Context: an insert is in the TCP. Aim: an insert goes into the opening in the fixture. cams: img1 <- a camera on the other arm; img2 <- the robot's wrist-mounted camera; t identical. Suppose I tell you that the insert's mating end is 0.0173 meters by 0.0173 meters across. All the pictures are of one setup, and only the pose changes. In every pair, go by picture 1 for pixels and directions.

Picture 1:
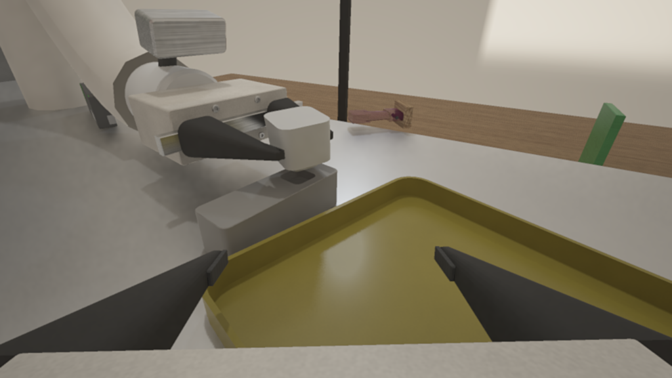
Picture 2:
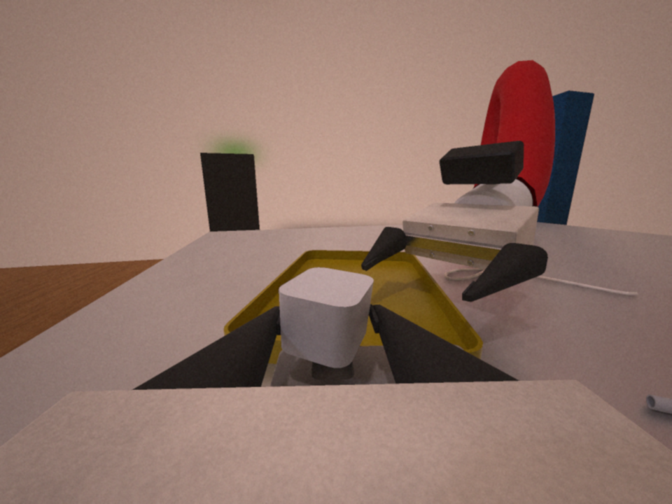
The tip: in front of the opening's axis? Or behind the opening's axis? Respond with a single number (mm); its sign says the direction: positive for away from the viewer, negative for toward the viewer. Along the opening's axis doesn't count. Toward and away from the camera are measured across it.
+1.2

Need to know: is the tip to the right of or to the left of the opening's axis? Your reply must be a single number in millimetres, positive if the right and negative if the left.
+2.7

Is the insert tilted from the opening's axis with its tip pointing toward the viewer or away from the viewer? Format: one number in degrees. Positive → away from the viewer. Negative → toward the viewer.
+1

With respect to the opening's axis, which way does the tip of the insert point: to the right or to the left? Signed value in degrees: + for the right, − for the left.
+4
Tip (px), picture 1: [301, 164]

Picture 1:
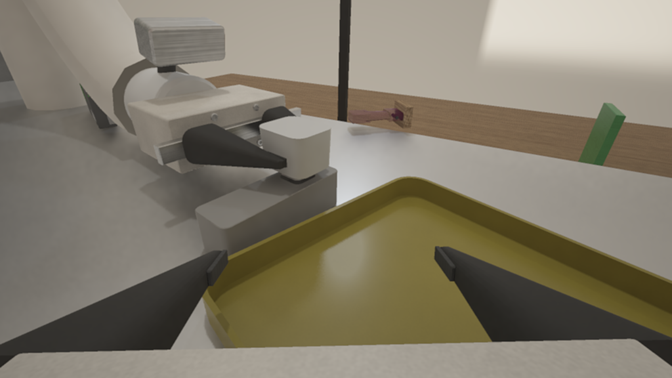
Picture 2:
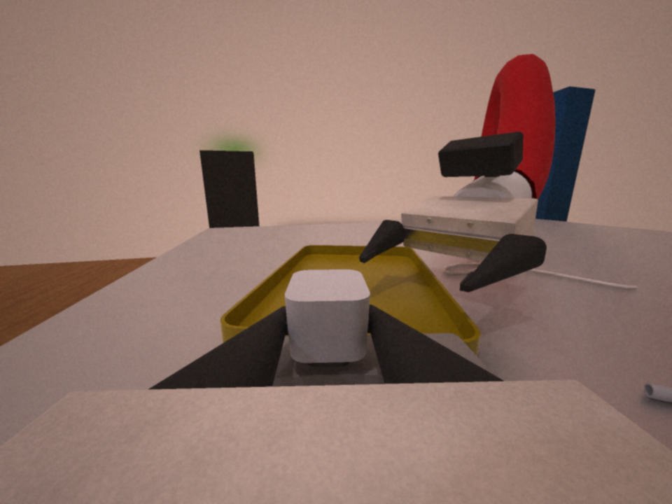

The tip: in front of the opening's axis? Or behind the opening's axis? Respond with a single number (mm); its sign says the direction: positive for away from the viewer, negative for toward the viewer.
0.0

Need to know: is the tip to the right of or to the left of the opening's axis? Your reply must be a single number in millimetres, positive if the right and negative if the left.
0.0

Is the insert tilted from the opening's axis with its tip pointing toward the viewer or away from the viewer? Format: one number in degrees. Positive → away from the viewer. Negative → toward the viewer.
0

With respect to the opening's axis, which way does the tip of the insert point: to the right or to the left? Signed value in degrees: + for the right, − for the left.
0
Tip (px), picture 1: [297, 173]
